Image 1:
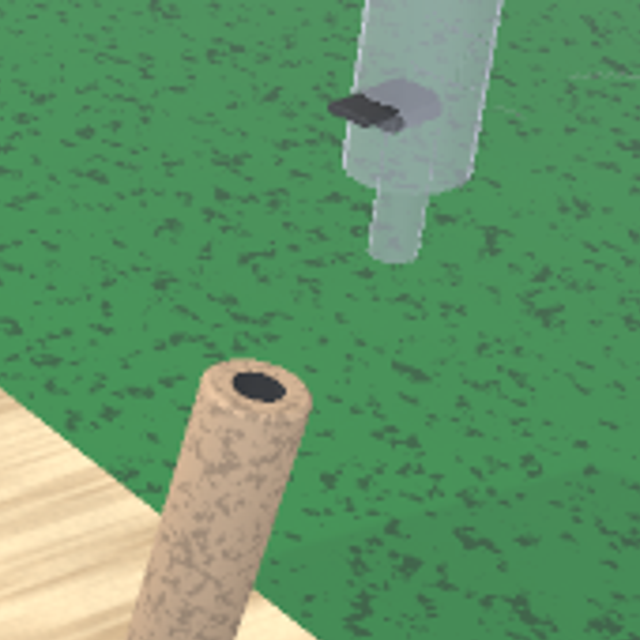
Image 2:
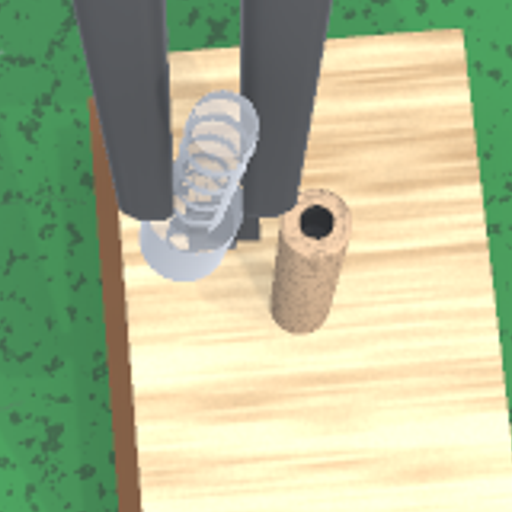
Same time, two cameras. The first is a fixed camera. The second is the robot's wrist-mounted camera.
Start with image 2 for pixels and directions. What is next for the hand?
Swing the grasped part's top 6° left and 6° to the far side, pivoting on its lower end. Shift the grasped part 16 mm right and 6 mm to the far side. Then guide it straight in.
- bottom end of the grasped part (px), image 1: (392, 252)
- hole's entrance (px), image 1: (258, 386)
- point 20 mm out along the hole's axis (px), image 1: (333, 145)
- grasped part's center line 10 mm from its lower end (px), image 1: (412, 132)
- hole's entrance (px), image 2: (316, 222)
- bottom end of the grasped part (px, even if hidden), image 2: (178, 252)
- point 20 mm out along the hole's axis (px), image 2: (329, 157)
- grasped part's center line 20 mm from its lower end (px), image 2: (193, 210)
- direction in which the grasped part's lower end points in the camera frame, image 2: [-0.09, 0.05, 0.99]
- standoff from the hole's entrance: 5 mm
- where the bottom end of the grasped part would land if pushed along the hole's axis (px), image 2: (179, 266)
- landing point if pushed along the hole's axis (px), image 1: (371, 314)
